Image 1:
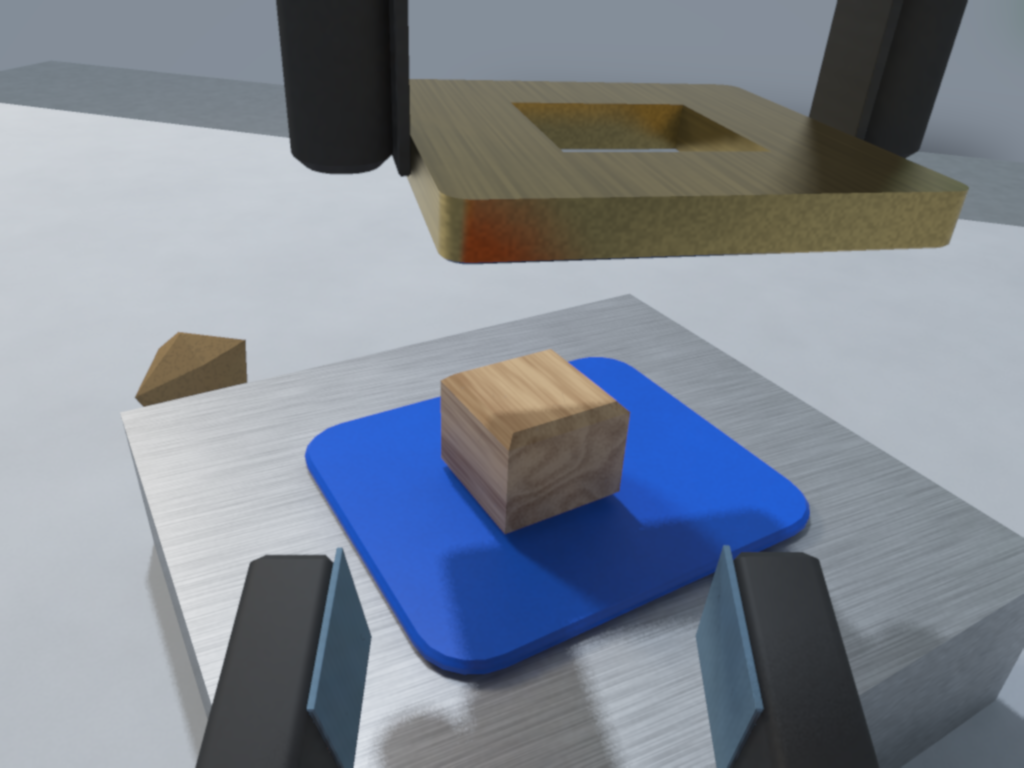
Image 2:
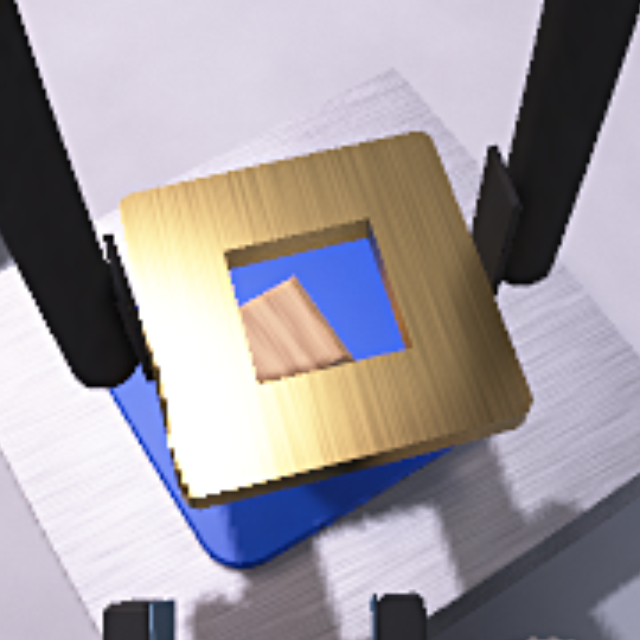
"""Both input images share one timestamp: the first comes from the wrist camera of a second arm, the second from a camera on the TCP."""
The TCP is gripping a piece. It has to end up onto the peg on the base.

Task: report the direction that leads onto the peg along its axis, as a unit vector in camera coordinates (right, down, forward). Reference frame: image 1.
[-0.04, 0.85, 0.52]
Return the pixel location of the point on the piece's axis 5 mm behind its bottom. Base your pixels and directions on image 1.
[629, 137]
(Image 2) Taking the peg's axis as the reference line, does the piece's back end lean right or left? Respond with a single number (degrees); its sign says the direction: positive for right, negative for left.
1
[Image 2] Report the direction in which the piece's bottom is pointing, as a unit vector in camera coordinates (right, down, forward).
[-0.01, 0.49, 0.87]
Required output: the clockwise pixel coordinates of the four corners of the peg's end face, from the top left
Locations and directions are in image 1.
[453, 374], [551, 348], [616, 400], [513, 432]
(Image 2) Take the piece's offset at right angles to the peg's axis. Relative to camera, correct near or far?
Far
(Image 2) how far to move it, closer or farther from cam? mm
farther, 17.7 mm
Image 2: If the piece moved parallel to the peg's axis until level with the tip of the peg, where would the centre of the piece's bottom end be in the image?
[322, 413]
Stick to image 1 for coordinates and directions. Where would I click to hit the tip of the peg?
[533, 387]
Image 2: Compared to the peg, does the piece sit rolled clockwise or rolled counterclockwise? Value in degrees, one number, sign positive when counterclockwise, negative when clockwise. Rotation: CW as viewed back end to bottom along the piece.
-17
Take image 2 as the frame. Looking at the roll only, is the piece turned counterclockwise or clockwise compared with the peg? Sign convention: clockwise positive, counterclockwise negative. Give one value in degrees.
17
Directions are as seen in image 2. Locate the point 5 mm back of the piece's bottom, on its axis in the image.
[315, 302]
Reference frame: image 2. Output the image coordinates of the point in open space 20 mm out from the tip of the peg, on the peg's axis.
[269, 299]
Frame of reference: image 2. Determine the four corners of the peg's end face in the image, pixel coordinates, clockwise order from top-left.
[208, 328], [291, 282], [344, 355], [258, 405]
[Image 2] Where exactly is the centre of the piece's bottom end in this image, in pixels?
[316, 316]
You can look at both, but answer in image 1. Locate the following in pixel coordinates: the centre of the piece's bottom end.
[624, 174]
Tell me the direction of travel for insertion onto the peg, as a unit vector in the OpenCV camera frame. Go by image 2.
[0.01, 0.48, 0.88]
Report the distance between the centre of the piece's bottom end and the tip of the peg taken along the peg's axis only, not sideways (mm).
44.8 mm
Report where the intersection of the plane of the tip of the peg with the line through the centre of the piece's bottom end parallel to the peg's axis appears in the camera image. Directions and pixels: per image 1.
[594, 443]
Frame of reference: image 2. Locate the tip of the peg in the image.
[275, 342]
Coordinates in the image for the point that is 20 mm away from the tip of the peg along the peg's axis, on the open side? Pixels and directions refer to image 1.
[539, 287]
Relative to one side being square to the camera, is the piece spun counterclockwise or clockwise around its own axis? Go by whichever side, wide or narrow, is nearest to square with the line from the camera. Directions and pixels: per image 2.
Counterclockwise
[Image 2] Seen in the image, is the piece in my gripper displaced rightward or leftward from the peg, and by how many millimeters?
Rightward, 8.4 mm
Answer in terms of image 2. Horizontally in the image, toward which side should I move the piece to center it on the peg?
The left.
